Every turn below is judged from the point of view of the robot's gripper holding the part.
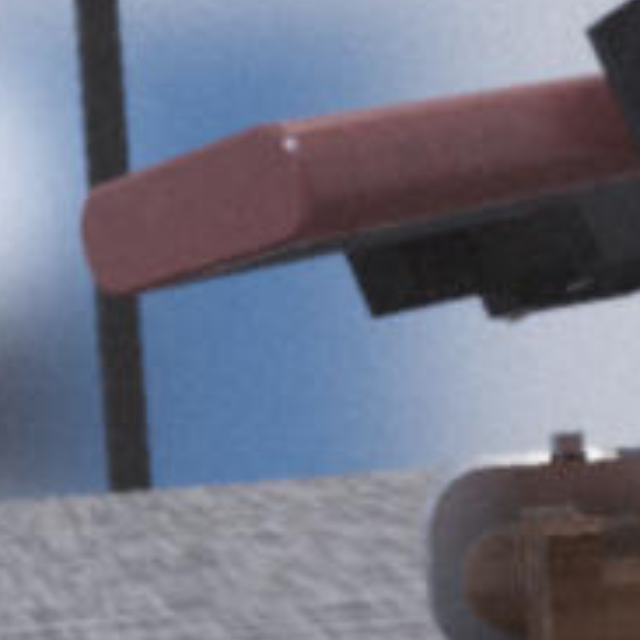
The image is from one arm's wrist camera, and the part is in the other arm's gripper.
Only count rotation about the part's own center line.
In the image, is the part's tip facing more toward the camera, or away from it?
toward

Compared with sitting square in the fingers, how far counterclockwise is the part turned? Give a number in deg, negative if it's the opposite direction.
12
